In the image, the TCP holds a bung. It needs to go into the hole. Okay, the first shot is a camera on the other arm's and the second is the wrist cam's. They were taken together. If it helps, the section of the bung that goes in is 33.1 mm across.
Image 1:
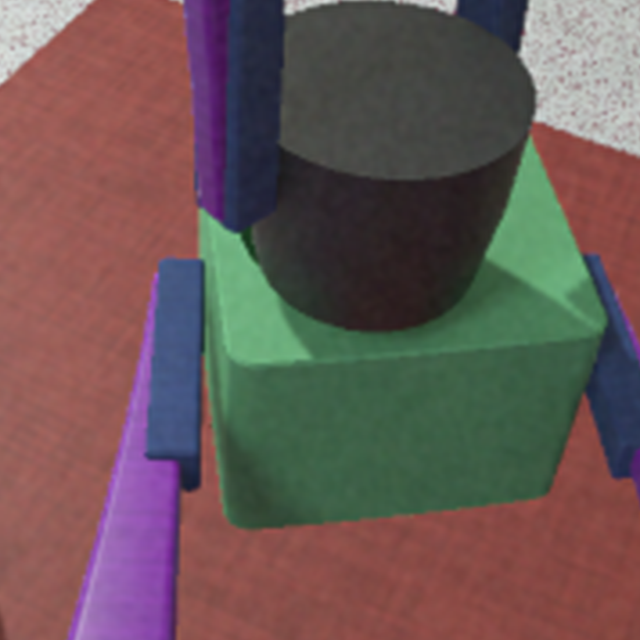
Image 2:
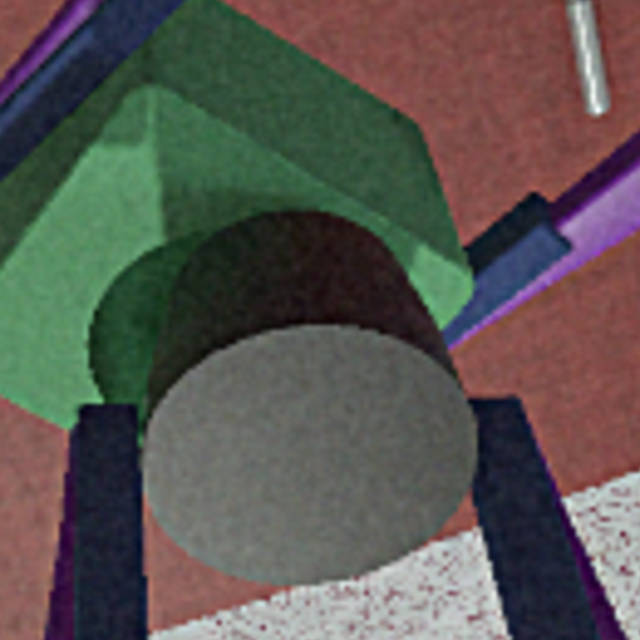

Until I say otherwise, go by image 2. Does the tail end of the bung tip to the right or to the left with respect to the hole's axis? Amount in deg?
1.1° left
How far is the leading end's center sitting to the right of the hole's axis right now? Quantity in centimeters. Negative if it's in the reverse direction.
0.78
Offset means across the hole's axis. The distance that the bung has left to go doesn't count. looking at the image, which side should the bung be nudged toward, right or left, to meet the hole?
left
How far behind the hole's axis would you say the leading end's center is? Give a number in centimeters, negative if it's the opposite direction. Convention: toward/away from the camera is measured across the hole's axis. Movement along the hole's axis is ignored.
-0.64
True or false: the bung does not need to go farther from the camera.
False
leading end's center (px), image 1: x=367, y=251
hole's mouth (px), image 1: x=361, y=219
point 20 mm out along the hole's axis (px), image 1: x=374, y=104
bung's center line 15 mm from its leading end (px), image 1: x=377, y=161
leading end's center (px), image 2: x=290, y=313
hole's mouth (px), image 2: x=228, y=347
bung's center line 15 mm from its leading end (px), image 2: x=300, y=392
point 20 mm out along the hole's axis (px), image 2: x=240, y=452
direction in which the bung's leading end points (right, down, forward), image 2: [0.01, -0.52, 0.86]
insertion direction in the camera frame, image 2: [-0.01, -0.51, 0.86]
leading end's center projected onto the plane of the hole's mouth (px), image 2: x=286, y=294
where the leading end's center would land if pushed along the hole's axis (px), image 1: x=364, y=272
